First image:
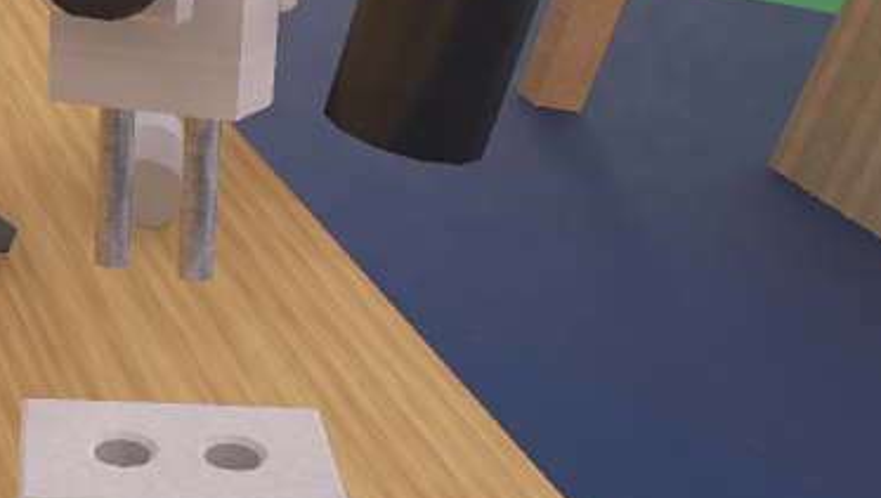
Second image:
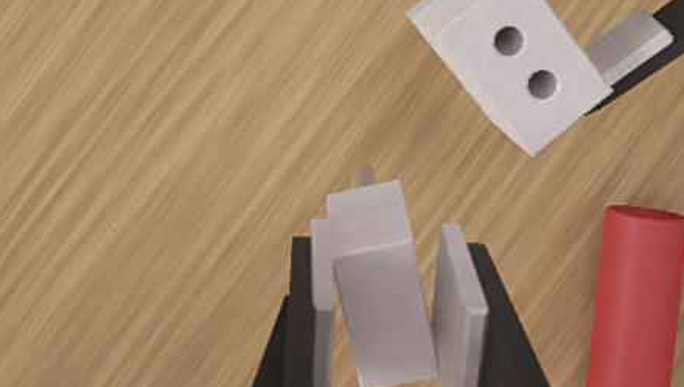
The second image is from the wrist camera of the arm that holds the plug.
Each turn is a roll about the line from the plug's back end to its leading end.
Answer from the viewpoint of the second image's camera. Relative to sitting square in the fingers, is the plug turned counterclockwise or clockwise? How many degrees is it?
Counterclockwise, 15°

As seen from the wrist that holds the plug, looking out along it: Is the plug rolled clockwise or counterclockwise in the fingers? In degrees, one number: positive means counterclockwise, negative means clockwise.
15
